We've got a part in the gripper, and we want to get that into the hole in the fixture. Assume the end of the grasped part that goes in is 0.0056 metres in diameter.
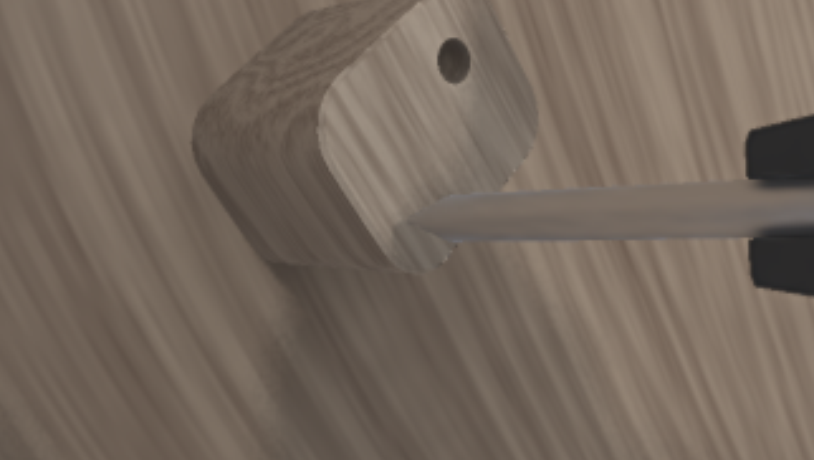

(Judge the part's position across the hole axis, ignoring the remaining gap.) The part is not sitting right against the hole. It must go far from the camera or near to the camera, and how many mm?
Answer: Far from the camera, by 13.0 mm.

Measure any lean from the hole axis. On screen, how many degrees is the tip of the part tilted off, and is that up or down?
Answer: 2°, down

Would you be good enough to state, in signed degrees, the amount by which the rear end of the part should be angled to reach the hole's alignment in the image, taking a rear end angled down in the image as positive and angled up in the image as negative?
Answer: +2°

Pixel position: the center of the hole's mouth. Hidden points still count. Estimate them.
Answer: [454, 60]

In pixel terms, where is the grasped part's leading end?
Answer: [409, 219]

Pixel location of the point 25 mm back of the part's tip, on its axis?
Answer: [550, 215]

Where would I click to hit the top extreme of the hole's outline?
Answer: [453, 37]

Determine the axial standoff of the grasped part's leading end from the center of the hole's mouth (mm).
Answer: 3.7

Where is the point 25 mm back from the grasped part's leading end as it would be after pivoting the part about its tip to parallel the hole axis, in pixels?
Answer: [552, 222]

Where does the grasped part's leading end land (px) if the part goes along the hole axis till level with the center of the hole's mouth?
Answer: [391, 219]
